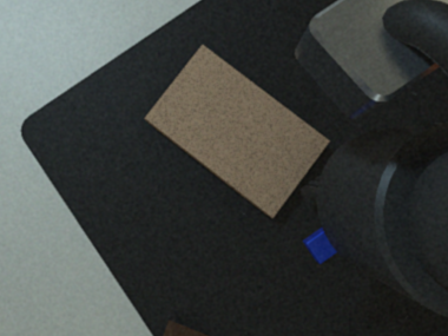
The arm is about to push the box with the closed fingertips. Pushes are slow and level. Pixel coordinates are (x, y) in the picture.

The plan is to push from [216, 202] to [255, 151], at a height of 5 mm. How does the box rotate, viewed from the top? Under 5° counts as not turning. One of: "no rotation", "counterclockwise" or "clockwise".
counterclockwise
